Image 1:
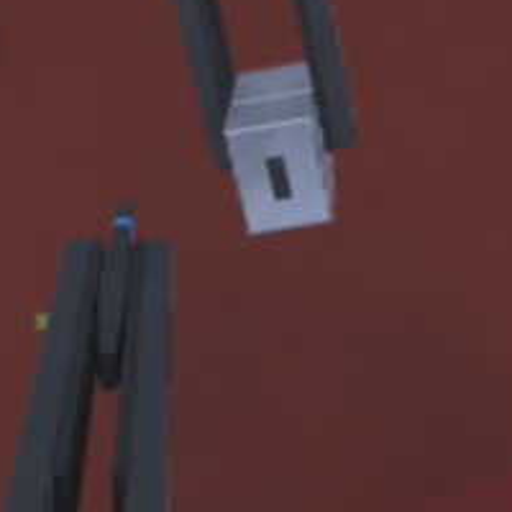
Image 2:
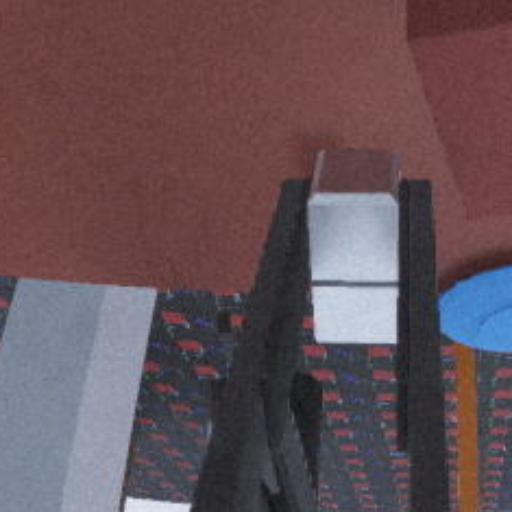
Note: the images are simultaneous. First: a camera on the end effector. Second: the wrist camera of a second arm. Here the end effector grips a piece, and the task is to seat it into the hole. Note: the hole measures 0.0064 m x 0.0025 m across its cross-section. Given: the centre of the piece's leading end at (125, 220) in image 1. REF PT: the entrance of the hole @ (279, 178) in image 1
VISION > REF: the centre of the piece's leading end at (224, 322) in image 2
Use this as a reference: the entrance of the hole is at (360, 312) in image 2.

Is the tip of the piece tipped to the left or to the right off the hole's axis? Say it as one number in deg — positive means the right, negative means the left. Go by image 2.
-8

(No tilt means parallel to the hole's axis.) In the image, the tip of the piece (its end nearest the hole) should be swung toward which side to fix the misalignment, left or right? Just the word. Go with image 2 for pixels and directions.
right

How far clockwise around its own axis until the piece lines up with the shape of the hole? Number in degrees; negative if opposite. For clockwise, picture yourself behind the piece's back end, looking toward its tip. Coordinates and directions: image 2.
-14

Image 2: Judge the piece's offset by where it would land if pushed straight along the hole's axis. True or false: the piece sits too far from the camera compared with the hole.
True

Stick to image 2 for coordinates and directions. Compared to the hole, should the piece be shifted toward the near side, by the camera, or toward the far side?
Toward the near side, 4 mm.

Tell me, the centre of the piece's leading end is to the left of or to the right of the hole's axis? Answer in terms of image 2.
left

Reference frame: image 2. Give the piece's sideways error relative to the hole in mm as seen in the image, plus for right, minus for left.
-21 mm
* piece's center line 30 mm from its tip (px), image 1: (111, 339)
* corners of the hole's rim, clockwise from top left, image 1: (264, 158), (283, 155), (293, 198), (274, 201)
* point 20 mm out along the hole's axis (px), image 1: (271, 251)
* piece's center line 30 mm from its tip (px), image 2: (265, 459)
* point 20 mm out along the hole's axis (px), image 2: (363, 410)
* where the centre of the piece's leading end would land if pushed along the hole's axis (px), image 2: (222, 304)
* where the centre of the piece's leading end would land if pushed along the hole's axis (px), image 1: (130, 208)
